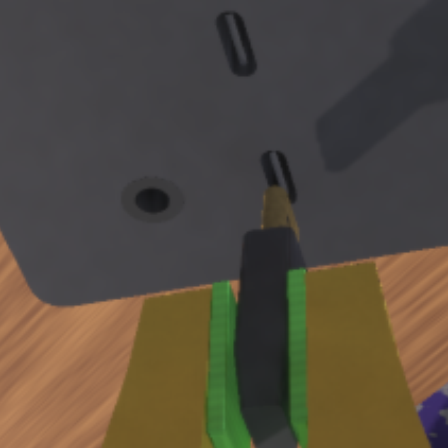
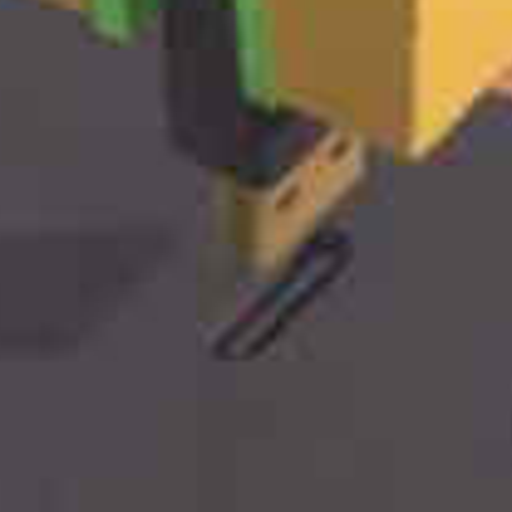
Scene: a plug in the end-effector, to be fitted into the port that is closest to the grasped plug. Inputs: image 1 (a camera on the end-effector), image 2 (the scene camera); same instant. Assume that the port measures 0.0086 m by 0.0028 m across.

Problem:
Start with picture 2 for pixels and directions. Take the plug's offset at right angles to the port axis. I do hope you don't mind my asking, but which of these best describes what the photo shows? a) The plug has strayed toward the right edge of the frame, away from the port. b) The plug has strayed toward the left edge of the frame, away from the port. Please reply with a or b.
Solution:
a
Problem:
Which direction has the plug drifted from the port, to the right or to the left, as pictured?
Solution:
It has drifted to the right.
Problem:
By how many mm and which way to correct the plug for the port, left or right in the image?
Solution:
0.8 mm left
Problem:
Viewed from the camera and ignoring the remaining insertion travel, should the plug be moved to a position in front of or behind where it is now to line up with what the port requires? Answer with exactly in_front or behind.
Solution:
in_front
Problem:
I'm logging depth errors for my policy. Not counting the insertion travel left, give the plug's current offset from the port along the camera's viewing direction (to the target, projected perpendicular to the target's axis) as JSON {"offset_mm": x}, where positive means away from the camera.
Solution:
{"offset_mm": 0.9}
